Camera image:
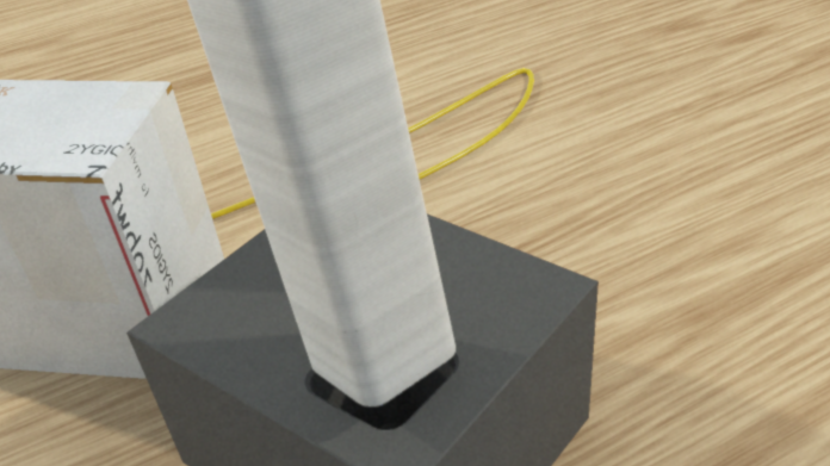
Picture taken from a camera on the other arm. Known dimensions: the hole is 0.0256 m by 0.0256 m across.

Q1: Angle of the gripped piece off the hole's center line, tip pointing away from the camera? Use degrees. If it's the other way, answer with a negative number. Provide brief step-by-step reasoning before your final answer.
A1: If it were straight, the gripped piece would be seen about 44° from end-on
It's seen about 53° from end-on
Its top leans 53 - 44 = 9° away from the camera, so its tip points towards the camera
Answer: -9
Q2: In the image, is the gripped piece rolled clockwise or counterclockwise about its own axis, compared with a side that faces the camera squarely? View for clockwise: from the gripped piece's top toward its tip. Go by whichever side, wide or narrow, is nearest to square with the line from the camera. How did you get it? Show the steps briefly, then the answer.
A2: Across its tip, its midline runs from (342,388) to (424,334)
Square to the camera, that would run from (333,375) to (434,346)
So it's rolled about 28° counterclockwise
Answer: counterclockwise
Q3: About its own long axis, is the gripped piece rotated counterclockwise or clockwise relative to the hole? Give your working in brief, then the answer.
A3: Across its tip, its midline runs from (342,388) to (424,334)
Matched to the hole, that would run from (349,392) to (416,331)
So it's rolled about 12° clockwise
Answer: clockwise
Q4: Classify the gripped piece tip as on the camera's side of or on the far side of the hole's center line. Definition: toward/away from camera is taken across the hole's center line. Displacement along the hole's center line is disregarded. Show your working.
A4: Tip at (384,360), hole at (382,370)
Gap along the axis ≈ 4.9 mm
Pushed straight in, it lands at (386,376)
Its miss has a component of 6.1 px towards the camera
Scale that way ≈ 3.33 px/mm
Offset = 6.1 / 3.33 = 1.8 mm
Answer: camera's side
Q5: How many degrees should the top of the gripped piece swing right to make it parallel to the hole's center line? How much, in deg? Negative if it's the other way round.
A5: 5
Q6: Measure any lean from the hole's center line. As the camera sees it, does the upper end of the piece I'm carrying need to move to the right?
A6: Yes
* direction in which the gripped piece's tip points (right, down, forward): [0.19, 0.80, 0.56]
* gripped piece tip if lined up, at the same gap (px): (379,355)
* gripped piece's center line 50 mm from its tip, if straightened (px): (352,163)
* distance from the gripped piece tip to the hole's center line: 2.0 mm
